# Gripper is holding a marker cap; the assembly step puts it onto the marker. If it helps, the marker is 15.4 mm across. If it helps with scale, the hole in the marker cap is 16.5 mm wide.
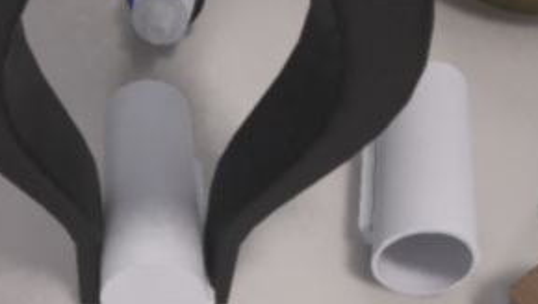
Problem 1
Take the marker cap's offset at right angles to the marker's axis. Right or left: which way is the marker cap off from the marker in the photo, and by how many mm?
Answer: Right, 1.9 mm

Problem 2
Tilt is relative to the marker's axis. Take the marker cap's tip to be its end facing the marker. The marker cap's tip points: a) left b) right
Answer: a

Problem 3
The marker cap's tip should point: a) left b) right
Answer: b

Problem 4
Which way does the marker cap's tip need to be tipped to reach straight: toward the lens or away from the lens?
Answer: Toward the lens, by 2°.

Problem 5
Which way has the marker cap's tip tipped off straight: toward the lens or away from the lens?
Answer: Away from the lens, by 2°.
